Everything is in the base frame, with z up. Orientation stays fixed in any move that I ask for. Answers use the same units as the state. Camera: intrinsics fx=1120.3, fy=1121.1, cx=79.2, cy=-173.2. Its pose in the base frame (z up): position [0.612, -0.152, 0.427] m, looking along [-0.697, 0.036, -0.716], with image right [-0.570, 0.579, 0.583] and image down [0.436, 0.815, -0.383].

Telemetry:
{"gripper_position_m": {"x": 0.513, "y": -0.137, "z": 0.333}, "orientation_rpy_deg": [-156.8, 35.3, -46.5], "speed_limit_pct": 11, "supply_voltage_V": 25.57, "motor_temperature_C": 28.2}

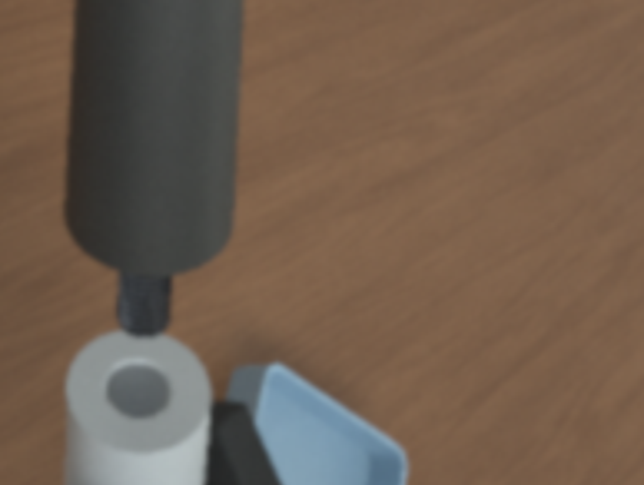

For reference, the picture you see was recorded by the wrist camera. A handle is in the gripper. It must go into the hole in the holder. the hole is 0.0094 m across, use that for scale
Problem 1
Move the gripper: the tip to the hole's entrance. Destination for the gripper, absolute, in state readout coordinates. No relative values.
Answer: {"x": 0.517, "y": -0.128, "z": 0.327}
